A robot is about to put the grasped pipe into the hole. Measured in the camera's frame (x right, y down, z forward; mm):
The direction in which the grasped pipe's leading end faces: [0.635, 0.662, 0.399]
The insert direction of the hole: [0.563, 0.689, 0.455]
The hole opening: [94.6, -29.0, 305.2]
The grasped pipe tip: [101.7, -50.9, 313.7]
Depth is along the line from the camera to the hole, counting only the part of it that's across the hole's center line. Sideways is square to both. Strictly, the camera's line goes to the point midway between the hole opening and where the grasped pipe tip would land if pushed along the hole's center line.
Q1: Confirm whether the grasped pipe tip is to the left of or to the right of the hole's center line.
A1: right
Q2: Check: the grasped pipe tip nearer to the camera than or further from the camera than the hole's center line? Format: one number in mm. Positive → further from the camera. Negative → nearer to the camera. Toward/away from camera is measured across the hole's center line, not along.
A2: 19.4
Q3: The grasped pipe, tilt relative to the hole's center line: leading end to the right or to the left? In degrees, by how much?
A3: right, 5°
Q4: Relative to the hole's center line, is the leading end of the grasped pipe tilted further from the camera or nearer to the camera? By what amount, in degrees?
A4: nearer, 2°
